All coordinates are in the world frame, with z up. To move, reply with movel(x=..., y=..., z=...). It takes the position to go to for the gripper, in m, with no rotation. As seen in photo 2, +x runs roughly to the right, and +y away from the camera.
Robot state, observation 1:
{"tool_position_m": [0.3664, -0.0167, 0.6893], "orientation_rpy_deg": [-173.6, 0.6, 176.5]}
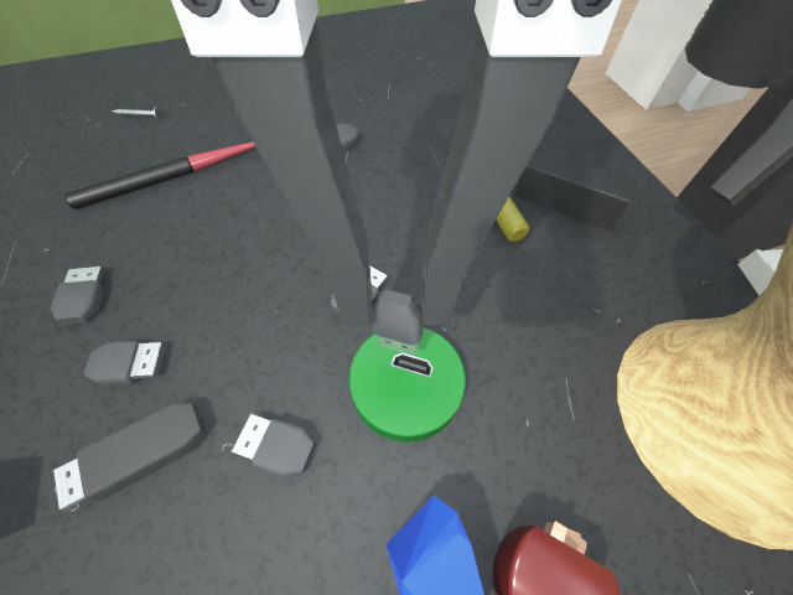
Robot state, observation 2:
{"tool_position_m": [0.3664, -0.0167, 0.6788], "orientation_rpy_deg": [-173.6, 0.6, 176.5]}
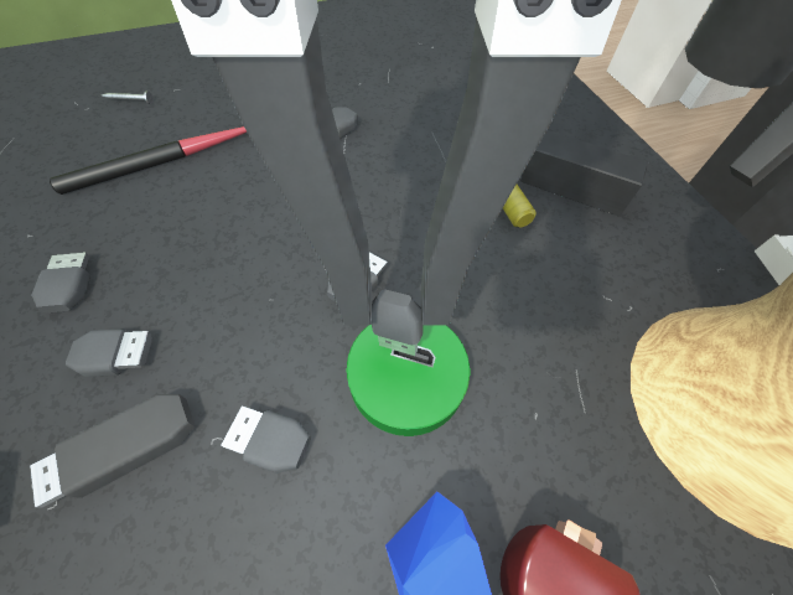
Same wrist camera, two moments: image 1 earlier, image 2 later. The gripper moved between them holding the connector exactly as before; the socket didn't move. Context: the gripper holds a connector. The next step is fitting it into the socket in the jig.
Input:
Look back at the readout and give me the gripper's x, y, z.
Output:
[0.3664, -0.0167, 0.6788]
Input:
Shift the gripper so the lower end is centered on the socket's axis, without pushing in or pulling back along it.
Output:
movel(x=0.3717, y=-0.0191, z=0.6788)
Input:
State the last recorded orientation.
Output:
[-173.6, 0.6, 176.5]
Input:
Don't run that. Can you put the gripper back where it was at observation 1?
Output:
movel(x=0.3664, y=-0.0167, z=0.6893)
